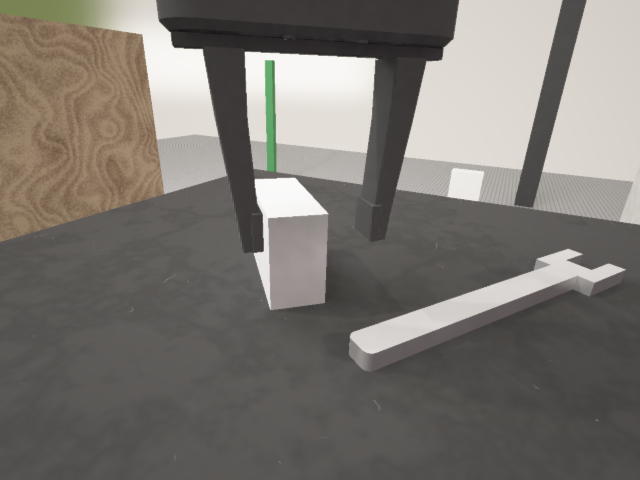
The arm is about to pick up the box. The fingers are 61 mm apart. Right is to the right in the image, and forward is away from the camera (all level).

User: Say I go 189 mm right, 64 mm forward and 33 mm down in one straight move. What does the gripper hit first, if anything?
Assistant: Nothing
